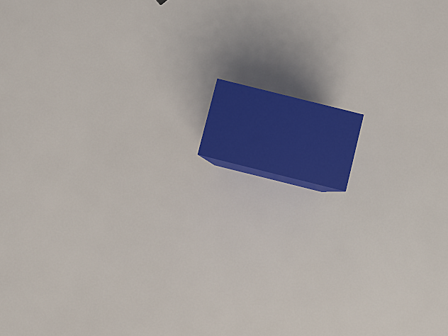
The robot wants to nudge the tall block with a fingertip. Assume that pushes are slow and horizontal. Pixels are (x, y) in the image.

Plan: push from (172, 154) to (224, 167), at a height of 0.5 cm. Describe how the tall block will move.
It slides, and turns counterclockwise by about 10° (seen from above).

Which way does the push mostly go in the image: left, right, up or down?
right
